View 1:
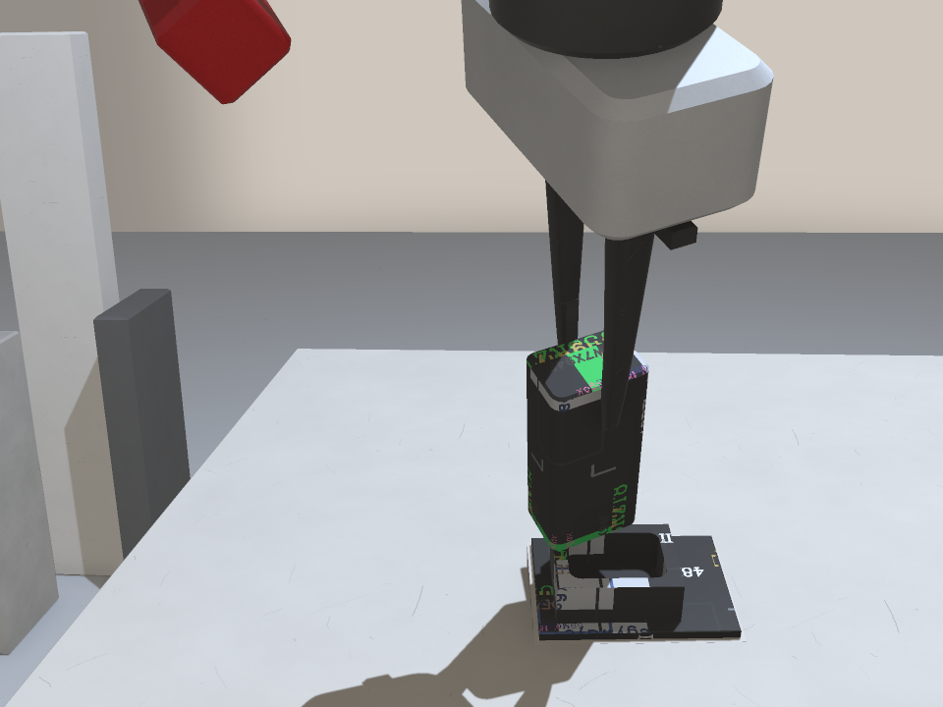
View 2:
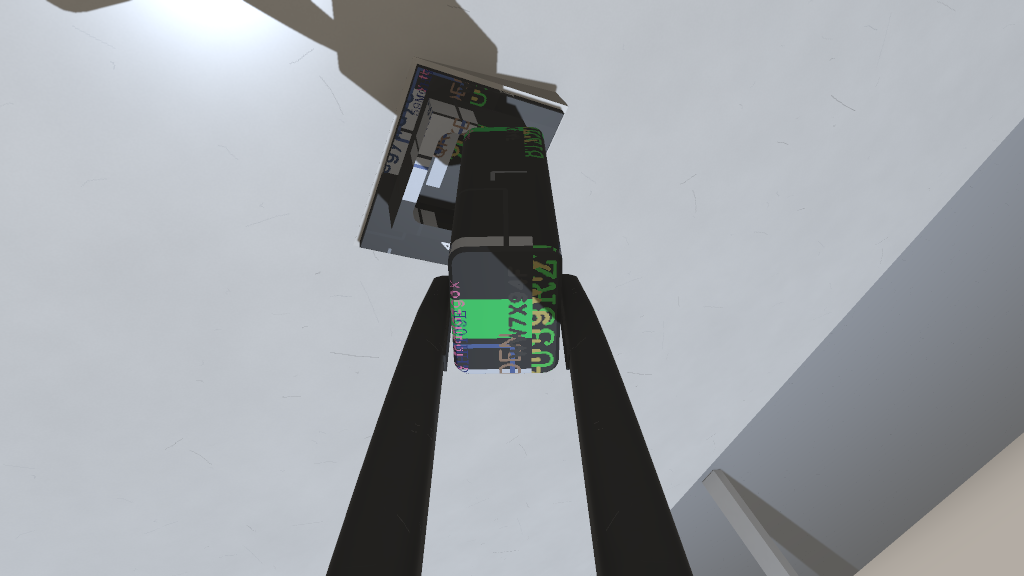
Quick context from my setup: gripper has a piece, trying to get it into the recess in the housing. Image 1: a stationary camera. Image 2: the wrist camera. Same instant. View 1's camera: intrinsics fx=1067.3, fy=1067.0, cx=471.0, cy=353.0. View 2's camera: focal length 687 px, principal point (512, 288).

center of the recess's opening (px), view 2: (461, 186)
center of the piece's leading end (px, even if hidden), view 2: (504, 178)
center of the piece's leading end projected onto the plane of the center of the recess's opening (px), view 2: (496, 160)
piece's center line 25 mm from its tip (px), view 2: (504, 209)
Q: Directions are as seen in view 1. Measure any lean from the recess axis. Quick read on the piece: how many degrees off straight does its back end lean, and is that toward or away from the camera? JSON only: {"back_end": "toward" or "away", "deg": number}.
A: {"back_end": "toward", "deg": 12.9}
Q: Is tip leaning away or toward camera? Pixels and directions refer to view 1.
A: away
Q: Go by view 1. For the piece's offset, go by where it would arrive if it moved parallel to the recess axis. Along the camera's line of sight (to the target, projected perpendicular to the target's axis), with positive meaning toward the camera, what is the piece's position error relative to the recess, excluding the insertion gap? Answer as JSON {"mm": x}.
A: {"mm": -7.2}
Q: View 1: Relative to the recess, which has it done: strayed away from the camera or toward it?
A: away
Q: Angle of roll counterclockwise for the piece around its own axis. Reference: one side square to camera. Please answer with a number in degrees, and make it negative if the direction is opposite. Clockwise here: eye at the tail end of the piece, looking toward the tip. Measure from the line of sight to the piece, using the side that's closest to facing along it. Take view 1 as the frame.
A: 28.8
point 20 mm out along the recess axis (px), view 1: (617, 516)
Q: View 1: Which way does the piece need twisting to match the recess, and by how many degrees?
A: Clockwise, 22.0°
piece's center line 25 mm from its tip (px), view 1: (582, 474)
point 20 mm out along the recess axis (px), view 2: (469, 214)
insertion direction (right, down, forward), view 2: [-0.21, -0.61, 0.76]
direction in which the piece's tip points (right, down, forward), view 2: [-0.01, -0.53, 0.85]
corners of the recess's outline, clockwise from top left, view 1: (564, 533), (657, 532), (668, 577), (570, 578)
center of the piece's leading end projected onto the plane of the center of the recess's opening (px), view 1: (579, 540)
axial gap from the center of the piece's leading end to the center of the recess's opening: 13.6 mm
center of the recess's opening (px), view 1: (615, 554)
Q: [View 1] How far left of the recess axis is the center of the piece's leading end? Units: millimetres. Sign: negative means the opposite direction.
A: 14.8
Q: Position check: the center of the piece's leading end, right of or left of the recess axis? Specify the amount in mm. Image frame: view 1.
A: left, 14.8 mm
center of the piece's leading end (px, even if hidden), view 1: (581, 514)
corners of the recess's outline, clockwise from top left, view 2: (442, 129), (515, 150), (477, 236), (409, 221)
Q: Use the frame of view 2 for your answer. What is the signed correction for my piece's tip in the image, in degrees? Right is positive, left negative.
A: -9.0°
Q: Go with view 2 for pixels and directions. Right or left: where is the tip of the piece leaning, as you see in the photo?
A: right
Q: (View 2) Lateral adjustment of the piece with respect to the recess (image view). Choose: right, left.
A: Left
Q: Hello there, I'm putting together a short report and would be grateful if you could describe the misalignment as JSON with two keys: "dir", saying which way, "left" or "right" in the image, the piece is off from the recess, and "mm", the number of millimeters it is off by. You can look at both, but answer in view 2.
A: {"dir": "right", "mm": 15.7}
